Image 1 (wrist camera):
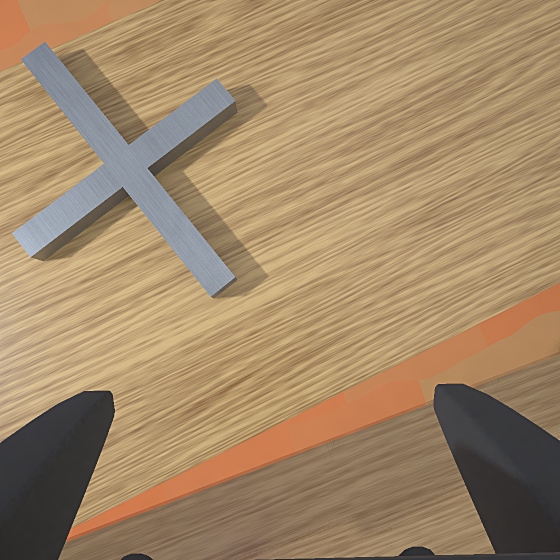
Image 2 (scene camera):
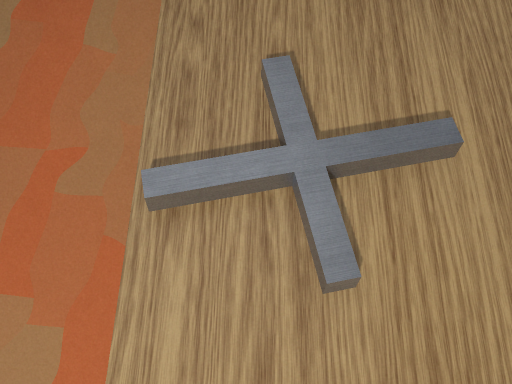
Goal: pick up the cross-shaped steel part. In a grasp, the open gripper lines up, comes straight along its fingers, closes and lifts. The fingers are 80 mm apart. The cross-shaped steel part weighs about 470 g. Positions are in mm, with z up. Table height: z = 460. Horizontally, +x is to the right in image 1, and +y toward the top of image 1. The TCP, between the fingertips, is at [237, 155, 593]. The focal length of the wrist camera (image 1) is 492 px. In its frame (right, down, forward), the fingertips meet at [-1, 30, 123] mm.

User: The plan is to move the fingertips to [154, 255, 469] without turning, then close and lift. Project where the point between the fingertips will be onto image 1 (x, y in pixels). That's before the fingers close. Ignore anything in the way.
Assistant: [115, 170]

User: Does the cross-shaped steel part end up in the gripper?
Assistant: No.

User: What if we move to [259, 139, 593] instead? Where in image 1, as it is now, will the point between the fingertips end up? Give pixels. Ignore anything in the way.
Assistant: [366, 465]

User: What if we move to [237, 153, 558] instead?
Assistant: [274, 391]

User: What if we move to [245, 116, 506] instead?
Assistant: [295, 467]

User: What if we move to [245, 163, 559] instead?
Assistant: [301, 358]

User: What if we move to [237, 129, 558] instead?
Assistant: [274, 469]

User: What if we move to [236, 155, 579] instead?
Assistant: [272, 392]

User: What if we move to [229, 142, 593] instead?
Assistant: [245, 452]
